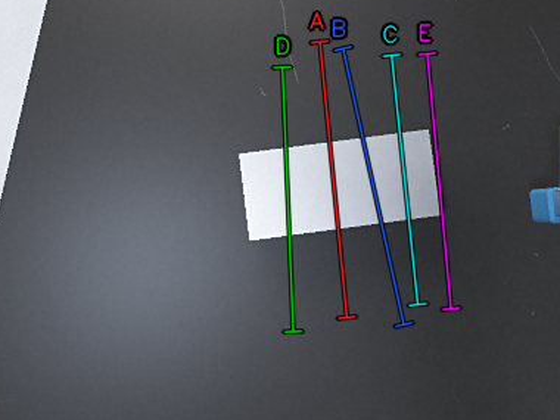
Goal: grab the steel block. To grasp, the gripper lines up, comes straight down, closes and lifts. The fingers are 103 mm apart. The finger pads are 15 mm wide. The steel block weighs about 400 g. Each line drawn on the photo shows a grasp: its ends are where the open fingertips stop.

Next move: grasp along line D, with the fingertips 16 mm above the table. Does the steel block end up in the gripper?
Yes
